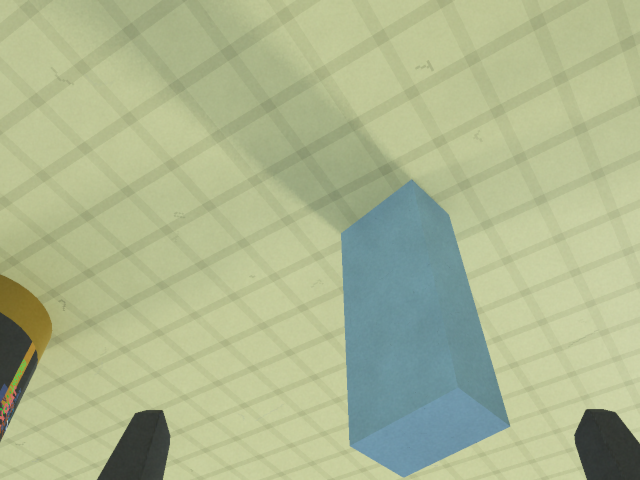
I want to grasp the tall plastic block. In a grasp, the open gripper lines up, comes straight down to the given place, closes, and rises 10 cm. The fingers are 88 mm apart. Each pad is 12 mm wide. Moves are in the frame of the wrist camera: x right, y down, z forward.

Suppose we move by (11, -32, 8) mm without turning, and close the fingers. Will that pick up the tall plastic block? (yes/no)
no

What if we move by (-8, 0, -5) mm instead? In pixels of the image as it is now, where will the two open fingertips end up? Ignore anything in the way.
(122, 431) and (554, 431)
